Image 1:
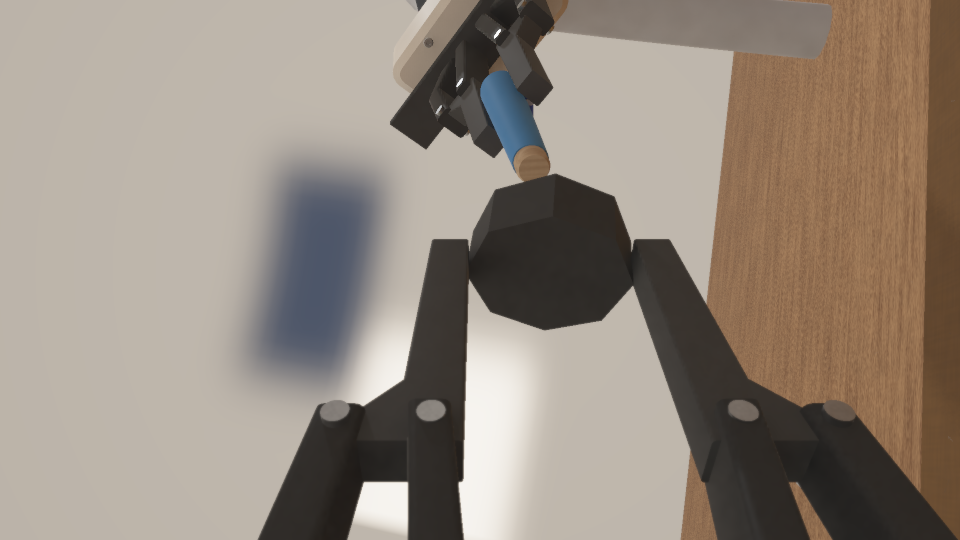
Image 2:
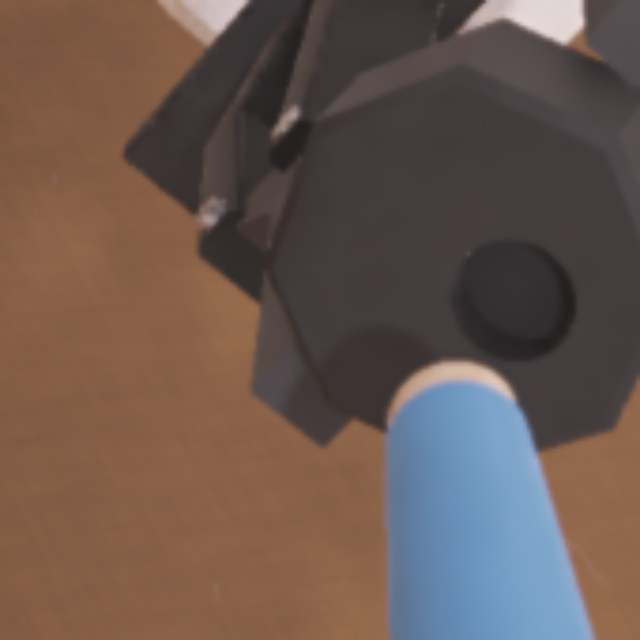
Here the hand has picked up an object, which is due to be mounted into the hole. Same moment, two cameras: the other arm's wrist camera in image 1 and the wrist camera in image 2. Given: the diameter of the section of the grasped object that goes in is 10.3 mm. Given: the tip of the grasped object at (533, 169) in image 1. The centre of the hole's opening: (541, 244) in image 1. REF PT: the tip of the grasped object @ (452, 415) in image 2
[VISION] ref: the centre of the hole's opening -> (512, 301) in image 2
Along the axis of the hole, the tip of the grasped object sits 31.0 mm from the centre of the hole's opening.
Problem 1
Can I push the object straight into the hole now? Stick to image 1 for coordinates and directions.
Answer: Not yet. Tilt the object's tail end 13 degrees right and 15 degrees toward the camera, pivoting on its tip. Move the object 3.9 mm right. Then guide it straight in.
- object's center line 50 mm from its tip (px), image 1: (509, 112)
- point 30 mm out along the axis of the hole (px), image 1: (547, 172)
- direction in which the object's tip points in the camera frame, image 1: [0.10, 0.54, -0.84]
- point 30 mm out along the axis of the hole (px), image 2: (423, 438)
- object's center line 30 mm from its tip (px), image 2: (481, 597)
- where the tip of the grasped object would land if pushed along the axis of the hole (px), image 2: (542, 274)
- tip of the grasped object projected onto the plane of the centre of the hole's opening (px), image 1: (526, 243)

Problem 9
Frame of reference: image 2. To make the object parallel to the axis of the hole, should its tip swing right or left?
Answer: right

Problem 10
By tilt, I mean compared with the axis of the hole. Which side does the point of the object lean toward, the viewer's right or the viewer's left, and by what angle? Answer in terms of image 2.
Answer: The viewer's left, 19°

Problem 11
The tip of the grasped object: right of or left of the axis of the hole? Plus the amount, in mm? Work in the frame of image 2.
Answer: right, 2.6 mm

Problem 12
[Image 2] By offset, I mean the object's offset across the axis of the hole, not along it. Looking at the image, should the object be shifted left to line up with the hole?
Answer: Yes
